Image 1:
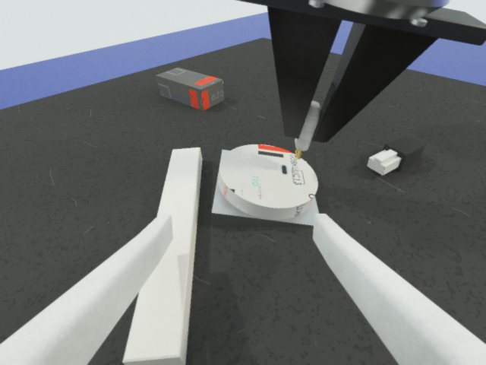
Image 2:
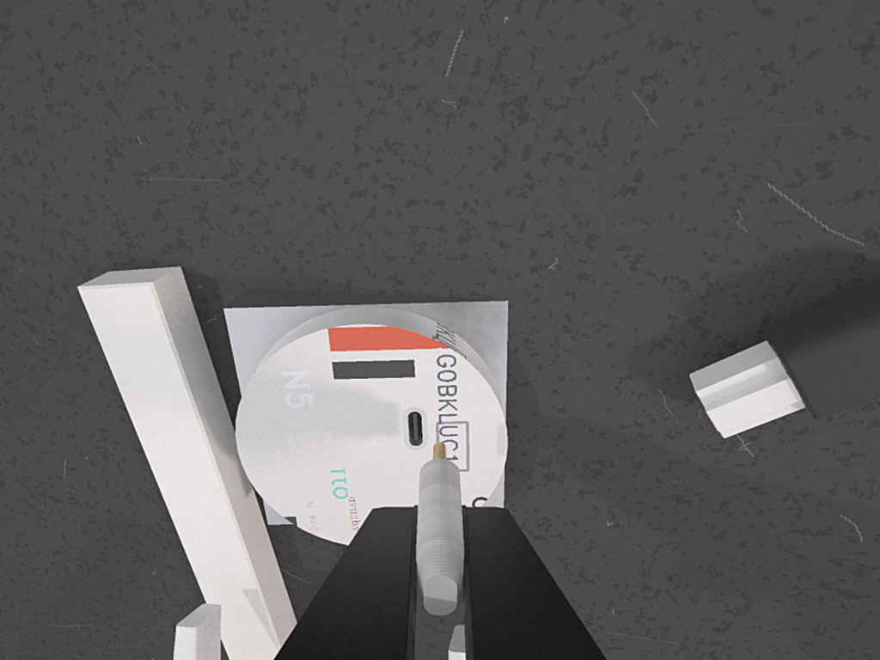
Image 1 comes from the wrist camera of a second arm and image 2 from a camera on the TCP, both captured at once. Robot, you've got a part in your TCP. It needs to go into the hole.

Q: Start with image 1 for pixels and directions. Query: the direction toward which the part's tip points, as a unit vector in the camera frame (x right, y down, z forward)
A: [-0.15, 0.75, 0.64]

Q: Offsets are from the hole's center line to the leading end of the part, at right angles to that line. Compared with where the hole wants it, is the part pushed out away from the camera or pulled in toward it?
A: Pushed out

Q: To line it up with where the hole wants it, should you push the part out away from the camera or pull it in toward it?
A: Pull in

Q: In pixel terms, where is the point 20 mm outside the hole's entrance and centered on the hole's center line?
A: [293, 141]

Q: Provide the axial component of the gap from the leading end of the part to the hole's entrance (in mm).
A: 10.9 mm

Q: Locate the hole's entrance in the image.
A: [284, 169]

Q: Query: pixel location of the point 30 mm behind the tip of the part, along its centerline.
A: [314, 106]

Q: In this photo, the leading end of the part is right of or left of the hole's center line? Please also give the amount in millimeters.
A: right, 4.8 mm

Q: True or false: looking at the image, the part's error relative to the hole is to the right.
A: True

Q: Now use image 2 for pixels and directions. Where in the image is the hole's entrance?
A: [415, 428]

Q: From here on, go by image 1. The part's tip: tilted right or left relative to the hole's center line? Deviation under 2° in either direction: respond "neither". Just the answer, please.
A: neither

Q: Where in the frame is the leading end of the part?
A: [297, 155]

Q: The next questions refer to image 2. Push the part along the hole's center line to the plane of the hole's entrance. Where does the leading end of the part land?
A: [439, 426]

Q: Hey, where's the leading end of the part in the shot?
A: [439, 459]

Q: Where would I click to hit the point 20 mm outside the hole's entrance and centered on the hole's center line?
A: [410, 494]

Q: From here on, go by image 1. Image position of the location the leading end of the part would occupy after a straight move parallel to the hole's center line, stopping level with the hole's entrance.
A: [292, 170]

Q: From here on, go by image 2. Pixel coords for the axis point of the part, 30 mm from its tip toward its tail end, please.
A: [440, 589]

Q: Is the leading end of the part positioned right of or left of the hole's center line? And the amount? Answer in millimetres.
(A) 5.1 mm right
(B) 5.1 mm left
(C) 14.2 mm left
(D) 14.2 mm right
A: A

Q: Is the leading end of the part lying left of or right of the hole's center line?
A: right
